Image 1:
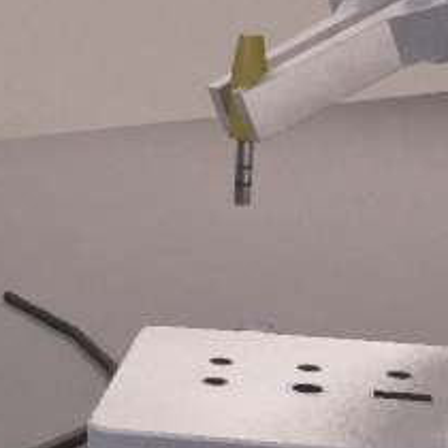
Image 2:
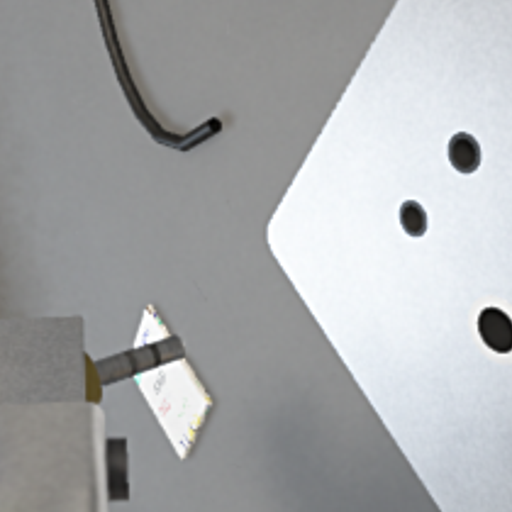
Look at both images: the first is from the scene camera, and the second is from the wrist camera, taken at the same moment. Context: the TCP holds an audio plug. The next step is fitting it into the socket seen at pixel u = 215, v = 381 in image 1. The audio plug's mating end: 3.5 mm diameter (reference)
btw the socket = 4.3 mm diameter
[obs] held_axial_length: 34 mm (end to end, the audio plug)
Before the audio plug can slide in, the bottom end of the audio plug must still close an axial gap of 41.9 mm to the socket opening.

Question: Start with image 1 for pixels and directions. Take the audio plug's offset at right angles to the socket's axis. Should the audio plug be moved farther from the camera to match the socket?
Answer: Yes

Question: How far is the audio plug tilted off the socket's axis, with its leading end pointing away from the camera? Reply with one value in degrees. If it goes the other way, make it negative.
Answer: 0
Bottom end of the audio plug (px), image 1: [241, 205]
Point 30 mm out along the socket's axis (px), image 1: [222, 252]
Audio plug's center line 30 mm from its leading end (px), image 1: [250, 57]
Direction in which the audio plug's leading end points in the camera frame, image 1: [-0.02, 0.95, 0.32]
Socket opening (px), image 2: [413, 218]
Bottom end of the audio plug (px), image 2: [181, 345]
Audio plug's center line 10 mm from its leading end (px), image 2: [116, 368]
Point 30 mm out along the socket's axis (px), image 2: [255, 267]
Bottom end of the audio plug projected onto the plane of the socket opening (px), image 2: [405, 268]
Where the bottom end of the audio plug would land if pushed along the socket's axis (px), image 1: [230, 394]
